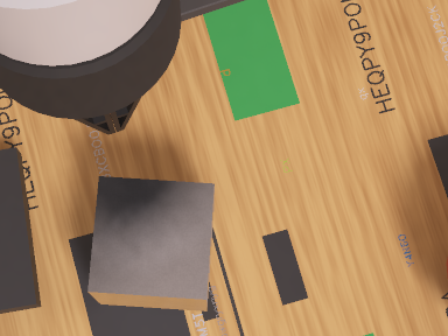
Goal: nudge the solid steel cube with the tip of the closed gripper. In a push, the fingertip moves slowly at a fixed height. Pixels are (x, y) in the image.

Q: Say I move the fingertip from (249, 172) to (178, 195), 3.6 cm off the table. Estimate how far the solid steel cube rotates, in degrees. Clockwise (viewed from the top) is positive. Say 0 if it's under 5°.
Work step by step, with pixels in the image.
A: In the image, it goes mostly left.
The center of mass is at (155, 246). Projected to the push's height, it's at (153, 241).
The push's line passes above the center of mass.
Pushing left, above the center of mass, turns it counterclockwise.
Answer: -15
